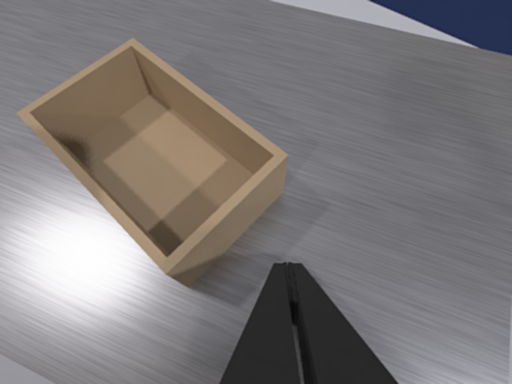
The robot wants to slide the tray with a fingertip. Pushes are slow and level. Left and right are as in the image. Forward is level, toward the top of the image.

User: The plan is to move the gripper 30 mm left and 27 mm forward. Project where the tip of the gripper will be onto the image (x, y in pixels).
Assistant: [218, 212]

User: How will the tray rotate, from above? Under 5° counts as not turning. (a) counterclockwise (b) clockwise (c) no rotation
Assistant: c

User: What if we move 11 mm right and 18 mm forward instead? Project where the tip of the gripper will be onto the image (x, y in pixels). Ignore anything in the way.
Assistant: [309, 232]

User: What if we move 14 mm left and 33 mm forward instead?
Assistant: [254, 199]

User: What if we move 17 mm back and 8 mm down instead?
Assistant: [287, 318]
